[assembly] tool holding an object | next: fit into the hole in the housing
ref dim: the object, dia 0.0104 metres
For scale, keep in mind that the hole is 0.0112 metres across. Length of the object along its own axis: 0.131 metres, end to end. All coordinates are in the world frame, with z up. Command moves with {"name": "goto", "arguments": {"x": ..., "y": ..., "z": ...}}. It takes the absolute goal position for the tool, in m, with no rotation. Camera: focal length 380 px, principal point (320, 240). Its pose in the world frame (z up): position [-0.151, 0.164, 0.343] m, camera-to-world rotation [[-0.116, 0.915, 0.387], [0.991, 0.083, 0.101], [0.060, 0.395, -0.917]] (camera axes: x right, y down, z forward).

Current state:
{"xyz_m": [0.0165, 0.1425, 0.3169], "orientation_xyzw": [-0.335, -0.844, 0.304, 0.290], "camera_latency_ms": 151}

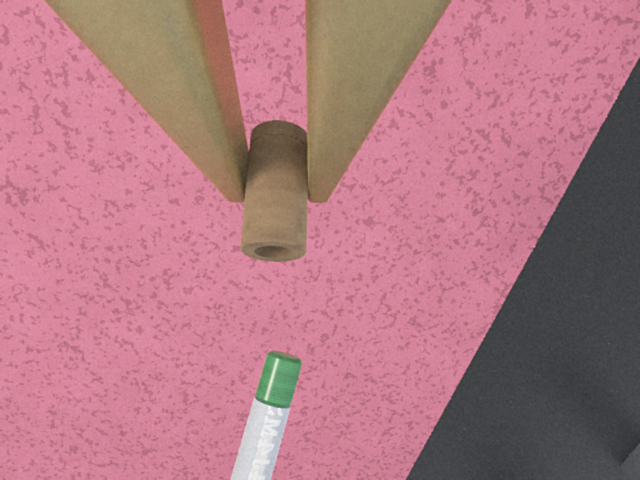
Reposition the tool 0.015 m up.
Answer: {"name": "goto", "arguments": {"x": 0.0165, "y": 0.1425, "z": 0.3319}}
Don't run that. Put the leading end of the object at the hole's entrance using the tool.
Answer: {"name": "goto", "arguments": {"x": -0.0086, "y": 0.1366, "z": 0.3031}}
